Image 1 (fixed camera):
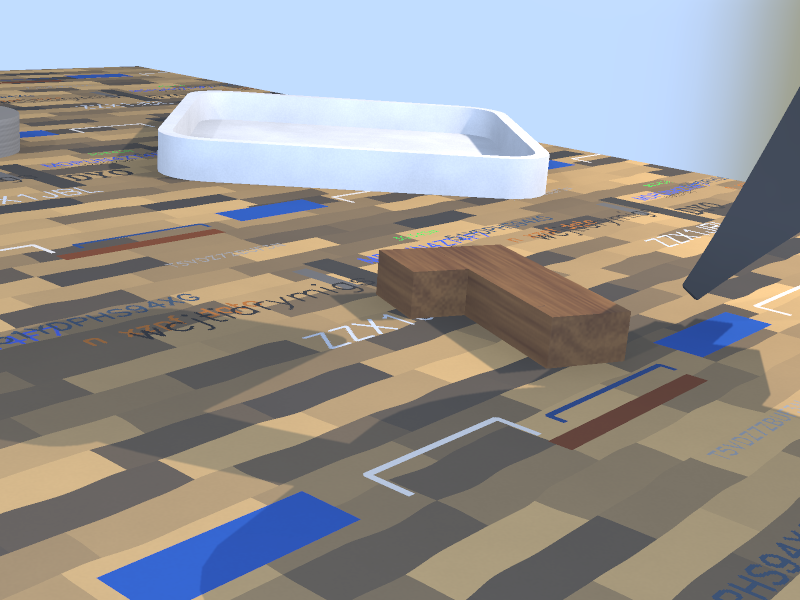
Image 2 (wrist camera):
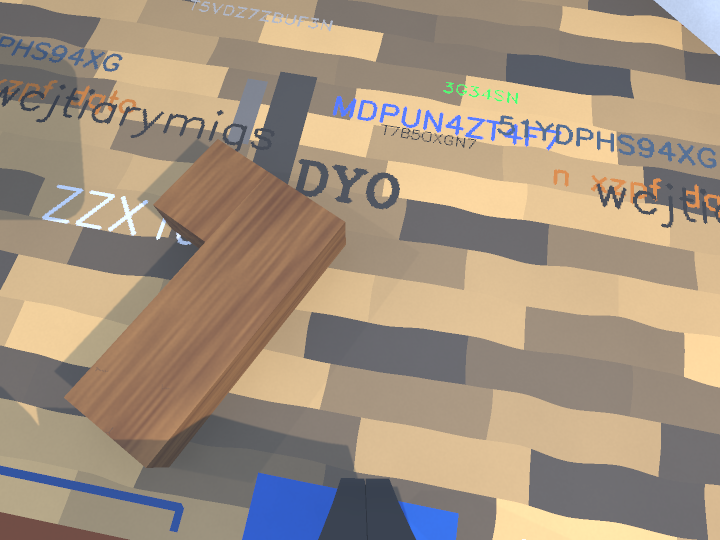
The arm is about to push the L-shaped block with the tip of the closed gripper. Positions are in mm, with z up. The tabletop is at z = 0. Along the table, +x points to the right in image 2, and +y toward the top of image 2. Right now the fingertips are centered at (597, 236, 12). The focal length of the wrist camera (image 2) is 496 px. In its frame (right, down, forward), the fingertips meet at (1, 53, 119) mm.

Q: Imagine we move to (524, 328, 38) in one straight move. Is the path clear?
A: Yes.
